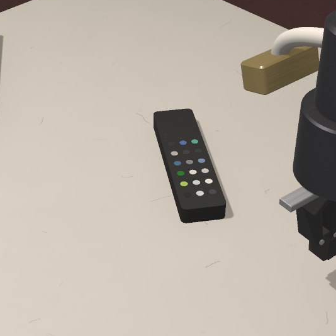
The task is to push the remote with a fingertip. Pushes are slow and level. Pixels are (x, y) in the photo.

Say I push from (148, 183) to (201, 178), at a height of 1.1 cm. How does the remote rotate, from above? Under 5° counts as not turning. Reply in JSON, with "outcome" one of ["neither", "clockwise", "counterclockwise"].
{"outcome": "counterclockwise"}
